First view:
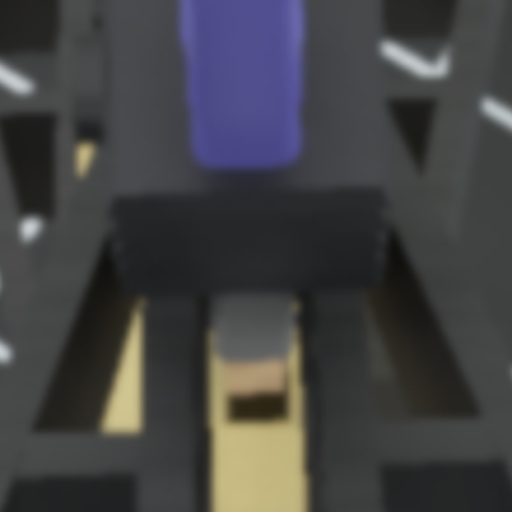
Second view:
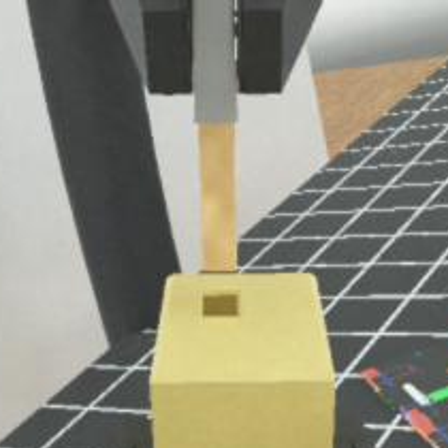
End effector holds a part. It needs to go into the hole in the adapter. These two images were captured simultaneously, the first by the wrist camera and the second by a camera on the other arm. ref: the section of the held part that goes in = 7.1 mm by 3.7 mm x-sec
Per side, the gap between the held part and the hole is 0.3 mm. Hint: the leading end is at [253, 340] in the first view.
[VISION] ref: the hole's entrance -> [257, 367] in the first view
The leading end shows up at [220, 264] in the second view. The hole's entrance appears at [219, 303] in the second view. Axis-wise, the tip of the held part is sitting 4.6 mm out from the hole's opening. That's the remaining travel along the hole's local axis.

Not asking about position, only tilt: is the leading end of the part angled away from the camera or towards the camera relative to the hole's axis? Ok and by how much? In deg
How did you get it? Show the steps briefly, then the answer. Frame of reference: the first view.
If it were straight, the part would be seen about 24° from end-on
It's seen about 16° from end-on
Its tail end leans 24 - 16 = 8° towards the camera, so its leading end points away from the camera
So: Away, 8 deg
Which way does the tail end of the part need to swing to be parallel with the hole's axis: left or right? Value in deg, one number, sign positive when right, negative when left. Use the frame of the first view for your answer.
0
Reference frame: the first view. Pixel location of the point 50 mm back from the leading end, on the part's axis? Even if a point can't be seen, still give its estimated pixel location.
[242, 19]
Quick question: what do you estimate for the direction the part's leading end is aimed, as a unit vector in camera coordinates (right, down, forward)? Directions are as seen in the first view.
[0.01, 0.29, 0.96]
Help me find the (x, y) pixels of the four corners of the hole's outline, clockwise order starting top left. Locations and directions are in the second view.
[202, 291], [238, 291], [238, 315], [200, 315]
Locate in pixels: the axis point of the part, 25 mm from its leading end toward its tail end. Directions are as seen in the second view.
[214, 23]
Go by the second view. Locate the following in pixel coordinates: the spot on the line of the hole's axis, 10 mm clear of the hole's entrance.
[217, 217]
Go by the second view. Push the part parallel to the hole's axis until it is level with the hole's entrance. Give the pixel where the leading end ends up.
[221, 303]
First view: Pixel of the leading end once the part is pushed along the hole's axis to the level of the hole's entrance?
[255, 368]
